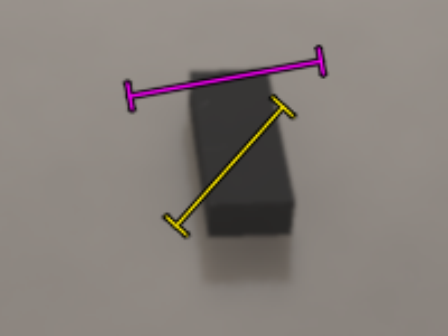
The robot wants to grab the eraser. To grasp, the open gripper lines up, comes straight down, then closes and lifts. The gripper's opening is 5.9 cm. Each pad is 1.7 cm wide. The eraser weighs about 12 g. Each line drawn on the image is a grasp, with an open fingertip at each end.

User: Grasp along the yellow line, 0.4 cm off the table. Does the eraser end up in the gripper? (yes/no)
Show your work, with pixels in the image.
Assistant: Open fingertips: [176, 225] and [282, 106]
Way in: a finger hits the eraser at [269, 78].
Answer: no
